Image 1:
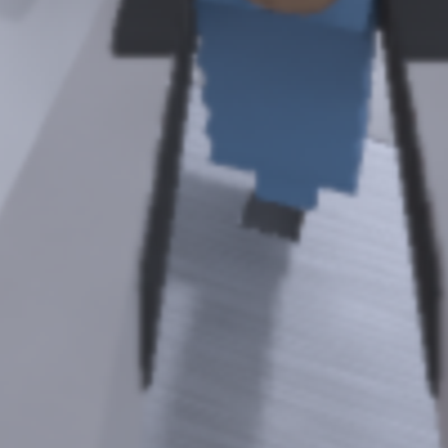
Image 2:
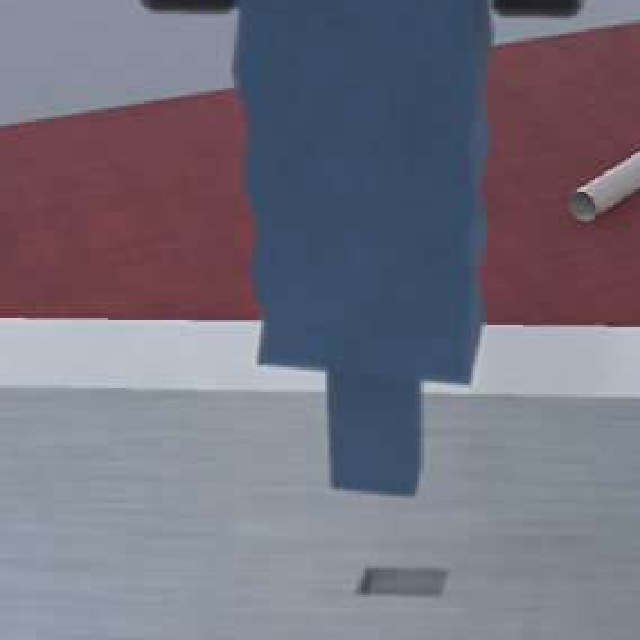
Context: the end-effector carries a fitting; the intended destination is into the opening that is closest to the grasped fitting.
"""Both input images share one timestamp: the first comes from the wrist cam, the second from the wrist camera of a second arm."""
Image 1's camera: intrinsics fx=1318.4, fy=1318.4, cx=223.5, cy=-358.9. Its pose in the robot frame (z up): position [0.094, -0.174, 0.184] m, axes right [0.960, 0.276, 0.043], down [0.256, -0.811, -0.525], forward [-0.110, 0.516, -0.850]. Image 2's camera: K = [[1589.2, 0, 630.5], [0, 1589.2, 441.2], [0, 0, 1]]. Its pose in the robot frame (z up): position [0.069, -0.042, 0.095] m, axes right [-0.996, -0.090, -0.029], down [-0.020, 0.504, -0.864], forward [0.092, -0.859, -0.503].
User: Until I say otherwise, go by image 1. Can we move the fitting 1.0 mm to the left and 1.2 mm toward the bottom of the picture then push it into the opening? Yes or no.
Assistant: No. Tilt the fitting's back end 5 degrees to the right and 11 degrees toward the bottom of the picture, pivoting on its bottom. Roll it 2 degrees clockwise, as seen from its back end. Then make that move, and guide it straight in.
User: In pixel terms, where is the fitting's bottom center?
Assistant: [289, 189]
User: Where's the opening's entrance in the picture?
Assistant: [273, 215]
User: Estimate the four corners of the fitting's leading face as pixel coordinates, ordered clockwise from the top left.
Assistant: [263, 166], [322, 179], [315, 212], [256, 198]
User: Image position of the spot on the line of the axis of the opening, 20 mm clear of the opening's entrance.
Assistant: [288, 185]
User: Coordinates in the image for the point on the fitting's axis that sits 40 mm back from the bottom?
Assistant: [289, 15]
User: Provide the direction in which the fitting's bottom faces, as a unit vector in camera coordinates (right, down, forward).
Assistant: [0.04, 0.68, 0.73]
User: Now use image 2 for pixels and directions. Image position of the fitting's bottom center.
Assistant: [377, 478]
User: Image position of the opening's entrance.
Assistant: [402, 580]
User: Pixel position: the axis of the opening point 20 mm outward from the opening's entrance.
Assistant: [375, 364]
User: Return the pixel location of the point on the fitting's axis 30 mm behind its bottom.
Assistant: [369, 140]
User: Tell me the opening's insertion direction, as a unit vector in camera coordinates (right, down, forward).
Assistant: [0.03, 0.86, 0.50]
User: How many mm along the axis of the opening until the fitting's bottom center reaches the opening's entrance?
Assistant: 10.6 mm
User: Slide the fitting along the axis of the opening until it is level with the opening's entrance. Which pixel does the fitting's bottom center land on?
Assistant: [391, 589]
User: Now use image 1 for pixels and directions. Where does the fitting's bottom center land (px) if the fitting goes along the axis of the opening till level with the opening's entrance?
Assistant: [281, 204]
